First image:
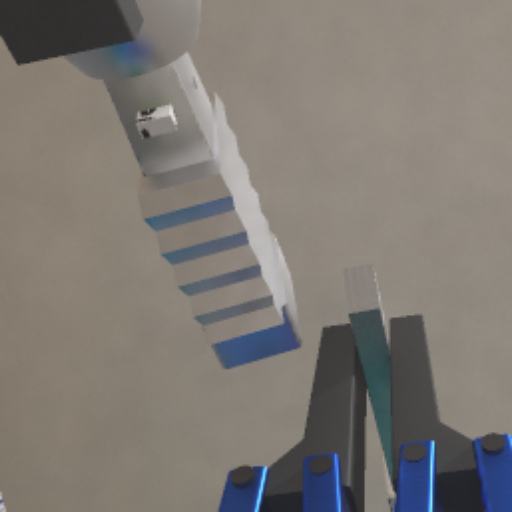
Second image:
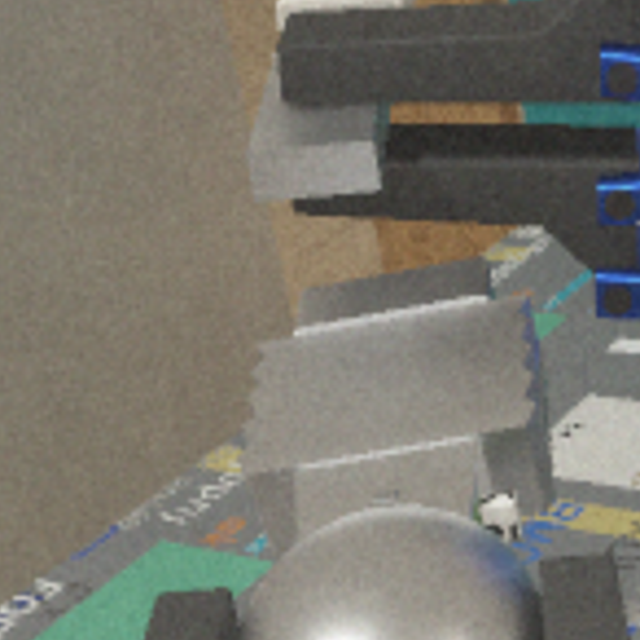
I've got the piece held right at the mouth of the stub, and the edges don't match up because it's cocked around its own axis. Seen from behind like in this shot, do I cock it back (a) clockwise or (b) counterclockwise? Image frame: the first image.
a
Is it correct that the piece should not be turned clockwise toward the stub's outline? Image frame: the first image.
No
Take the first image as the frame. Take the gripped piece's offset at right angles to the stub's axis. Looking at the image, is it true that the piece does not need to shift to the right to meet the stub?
No
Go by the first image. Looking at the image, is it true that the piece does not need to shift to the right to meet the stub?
No
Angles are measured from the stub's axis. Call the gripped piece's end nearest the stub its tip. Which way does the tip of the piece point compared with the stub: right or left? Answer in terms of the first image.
Right
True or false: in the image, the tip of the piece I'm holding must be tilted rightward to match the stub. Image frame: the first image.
False
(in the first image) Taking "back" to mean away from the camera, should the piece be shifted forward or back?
back
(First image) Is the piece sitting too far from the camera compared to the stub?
No
